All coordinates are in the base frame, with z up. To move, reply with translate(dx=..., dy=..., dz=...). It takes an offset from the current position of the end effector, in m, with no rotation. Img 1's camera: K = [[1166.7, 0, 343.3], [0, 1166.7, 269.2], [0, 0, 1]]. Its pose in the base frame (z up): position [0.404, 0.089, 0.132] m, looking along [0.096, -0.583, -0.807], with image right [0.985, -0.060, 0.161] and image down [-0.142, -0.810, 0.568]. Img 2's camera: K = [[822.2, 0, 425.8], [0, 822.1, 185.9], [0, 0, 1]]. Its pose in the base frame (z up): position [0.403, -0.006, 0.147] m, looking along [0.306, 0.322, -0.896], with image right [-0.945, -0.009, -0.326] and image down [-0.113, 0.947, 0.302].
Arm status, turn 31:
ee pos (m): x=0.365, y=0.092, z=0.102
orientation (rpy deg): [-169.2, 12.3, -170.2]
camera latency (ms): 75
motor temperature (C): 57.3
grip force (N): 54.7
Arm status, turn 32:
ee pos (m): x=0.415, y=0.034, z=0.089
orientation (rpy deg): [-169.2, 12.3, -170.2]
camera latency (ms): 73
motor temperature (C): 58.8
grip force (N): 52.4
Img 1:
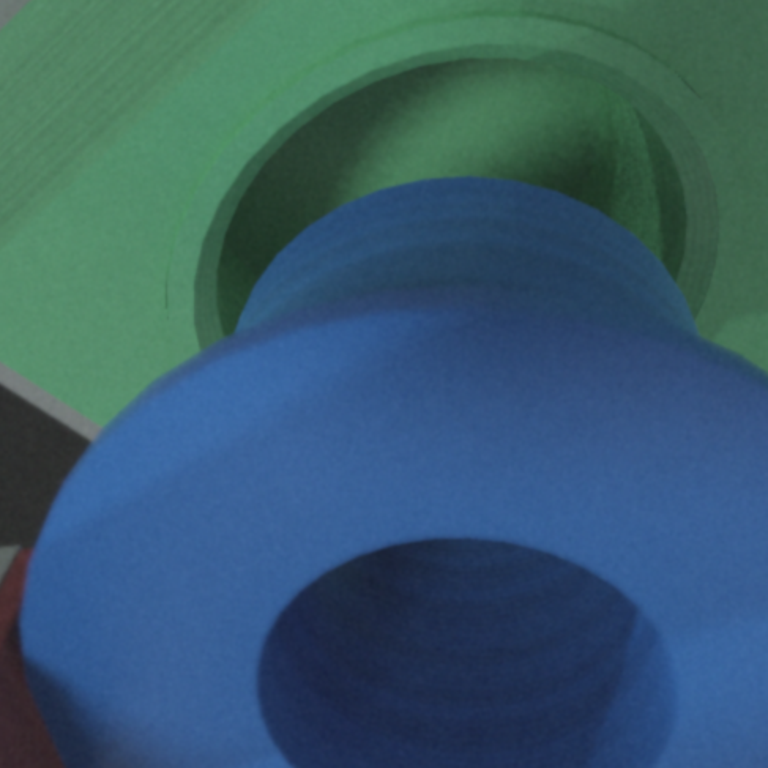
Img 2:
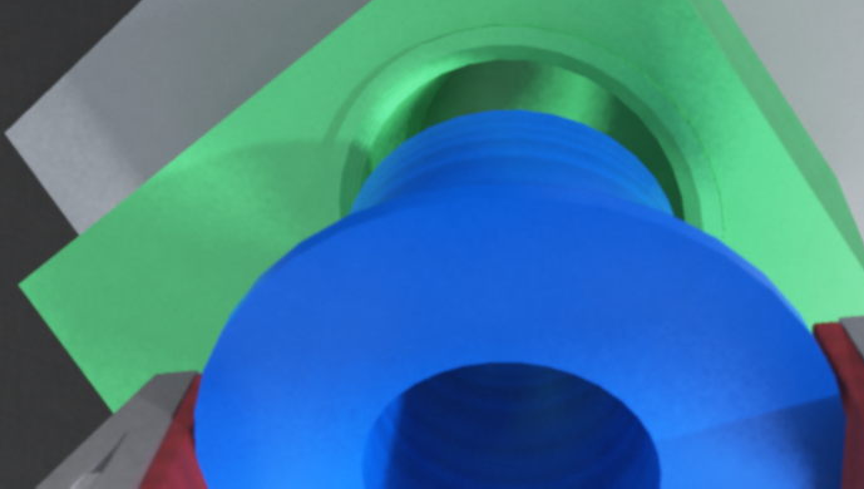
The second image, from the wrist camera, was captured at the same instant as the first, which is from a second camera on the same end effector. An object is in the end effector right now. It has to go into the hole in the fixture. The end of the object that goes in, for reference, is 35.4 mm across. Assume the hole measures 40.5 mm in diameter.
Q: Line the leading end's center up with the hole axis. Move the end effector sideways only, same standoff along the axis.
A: translate(dx=0.003, dy=0.001, dz=0.000)
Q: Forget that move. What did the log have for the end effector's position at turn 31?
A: x=0.365, y=0.092, z=0.102
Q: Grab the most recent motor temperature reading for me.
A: 58.8 C
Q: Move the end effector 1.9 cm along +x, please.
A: translate(dx=0.019, dy=0.000, dz=0.000)
